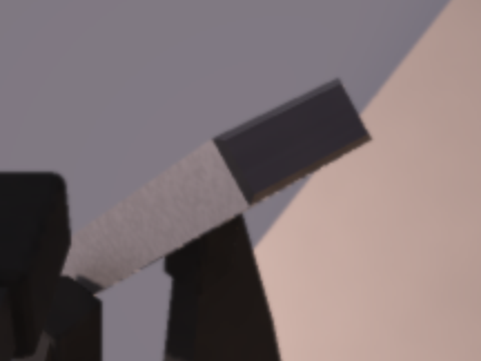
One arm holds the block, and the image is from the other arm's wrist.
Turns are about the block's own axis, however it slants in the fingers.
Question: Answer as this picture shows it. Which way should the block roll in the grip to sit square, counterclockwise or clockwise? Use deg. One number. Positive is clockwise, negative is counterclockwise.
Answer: -9.0

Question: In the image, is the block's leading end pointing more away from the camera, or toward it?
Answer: toward
